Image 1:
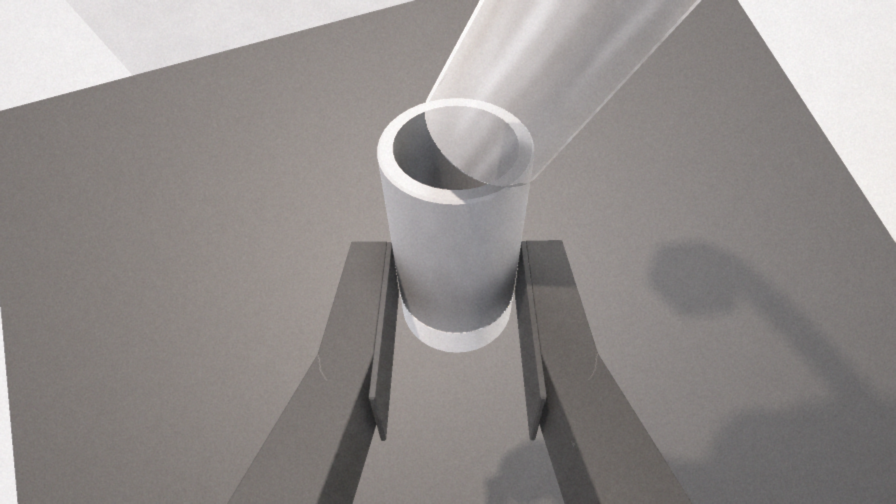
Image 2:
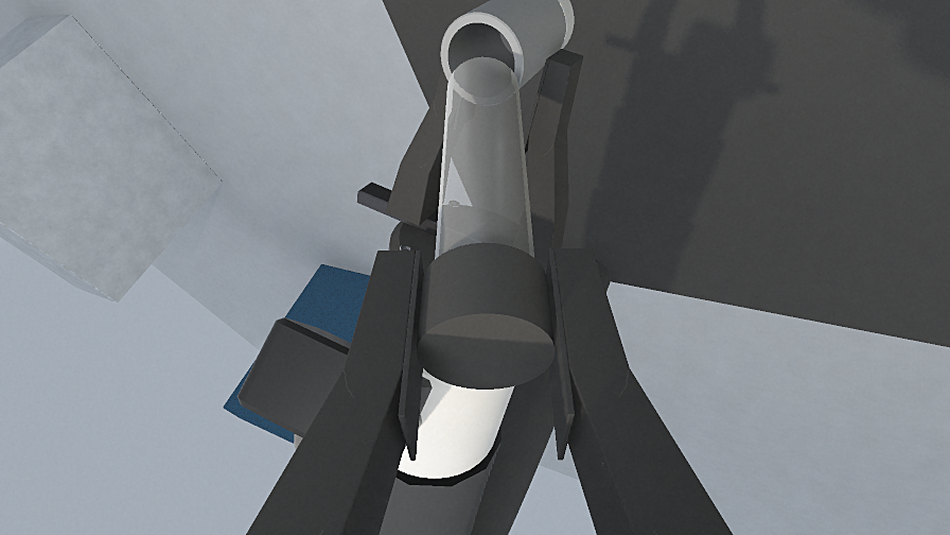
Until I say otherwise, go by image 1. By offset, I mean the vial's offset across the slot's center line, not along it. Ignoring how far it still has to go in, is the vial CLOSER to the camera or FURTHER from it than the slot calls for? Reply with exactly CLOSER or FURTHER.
CLOSER

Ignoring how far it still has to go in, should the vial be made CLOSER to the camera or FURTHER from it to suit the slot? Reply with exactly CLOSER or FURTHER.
FURTHER

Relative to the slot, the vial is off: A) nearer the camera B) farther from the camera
A

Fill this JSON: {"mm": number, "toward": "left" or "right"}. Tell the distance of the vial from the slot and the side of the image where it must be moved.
{"mm": 4.0, "toward": "left"}

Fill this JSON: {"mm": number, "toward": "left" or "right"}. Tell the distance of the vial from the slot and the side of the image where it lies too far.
{"mm": 4.0, "toward": "right"}

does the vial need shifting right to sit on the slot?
no

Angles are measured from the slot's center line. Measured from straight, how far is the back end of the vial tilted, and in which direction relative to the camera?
6°, toward the camera

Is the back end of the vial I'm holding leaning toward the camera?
Yes.

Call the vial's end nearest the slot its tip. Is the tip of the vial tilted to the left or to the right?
The tip is tilted to the left.

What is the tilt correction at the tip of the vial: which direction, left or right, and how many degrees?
Right, 25°
